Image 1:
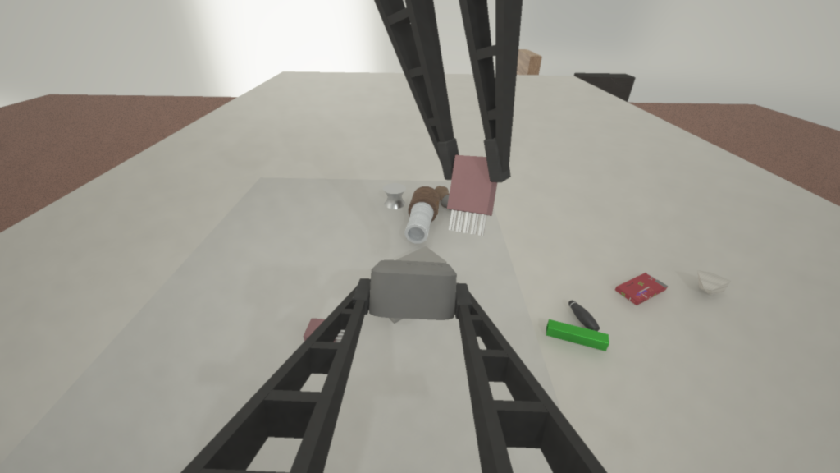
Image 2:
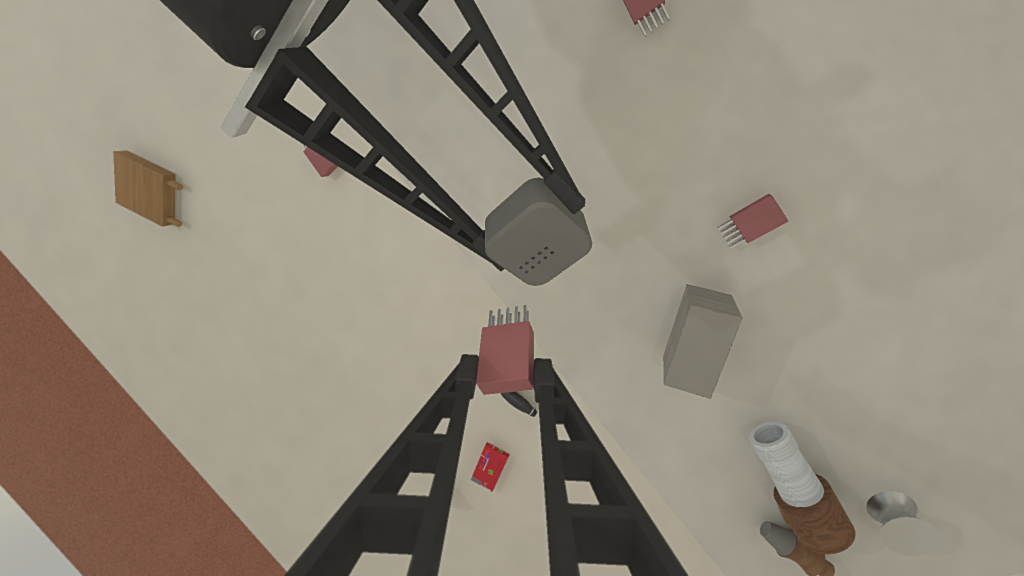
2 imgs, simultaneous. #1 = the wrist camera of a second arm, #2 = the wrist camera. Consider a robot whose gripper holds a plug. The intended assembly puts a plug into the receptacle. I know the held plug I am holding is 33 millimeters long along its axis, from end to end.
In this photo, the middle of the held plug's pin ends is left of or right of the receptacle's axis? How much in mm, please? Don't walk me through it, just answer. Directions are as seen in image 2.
Left, 13 mm
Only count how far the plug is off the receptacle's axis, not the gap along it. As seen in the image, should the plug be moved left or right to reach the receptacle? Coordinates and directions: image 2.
Right
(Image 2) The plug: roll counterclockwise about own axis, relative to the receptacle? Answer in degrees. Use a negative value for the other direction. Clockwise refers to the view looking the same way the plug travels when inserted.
-28.9
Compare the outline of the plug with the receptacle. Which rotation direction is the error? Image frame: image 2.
Clockwise
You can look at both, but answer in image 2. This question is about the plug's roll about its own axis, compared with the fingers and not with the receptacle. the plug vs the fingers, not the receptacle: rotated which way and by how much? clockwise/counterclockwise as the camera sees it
counterclockwise, 18.3°
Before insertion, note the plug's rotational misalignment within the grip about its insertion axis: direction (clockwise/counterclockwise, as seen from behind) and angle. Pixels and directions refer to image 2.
Counterclockwise, 18.3°
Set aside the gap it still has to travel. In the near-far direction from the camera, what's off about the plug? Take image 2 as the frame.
It's too far from the camera.
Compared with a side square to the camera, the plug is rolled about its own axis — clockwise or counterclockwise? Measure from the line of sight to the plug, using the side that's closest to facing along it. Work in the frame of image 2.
Counterclockwise
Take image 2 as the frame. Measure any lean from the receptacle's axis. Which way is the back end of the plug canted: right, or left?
It's canted left.
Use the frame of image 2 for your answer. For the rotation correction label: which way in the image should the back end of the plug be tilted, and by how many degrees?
Right, 5.6°
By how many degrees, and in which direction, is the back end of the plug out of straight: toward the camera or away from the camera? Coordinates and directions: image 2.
2.7°, away from the camera
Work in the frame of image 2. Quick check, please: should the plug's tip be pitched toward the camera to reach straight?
No
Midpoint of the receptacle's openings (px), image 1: (425, 264)
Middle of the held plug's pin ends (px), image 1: (466, 232)
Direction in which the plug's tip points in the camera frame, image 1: [-0.16, 0.99, 0.04]
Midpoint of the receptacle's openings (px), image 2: (536, 260)
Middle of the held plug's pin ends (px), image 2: (509, 311)
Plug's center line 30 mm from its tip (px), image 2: (505, 378)
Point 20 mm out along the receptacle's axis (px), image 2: (541, 296)
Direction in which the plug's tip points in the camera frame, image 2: [0.03, -0.72, 0.69]
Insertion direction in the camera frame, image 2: [-0.06, -0.68, 0.73]
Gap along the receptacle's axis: 15 mm
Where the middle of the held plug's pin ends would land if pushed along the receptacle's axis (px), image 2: (507, 284)
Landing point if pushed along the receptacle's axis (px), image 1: (464, 266)
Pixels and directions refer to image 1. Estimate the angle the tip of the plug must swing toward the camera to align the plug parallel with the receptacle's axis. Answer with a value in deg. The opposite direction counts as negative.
1.0
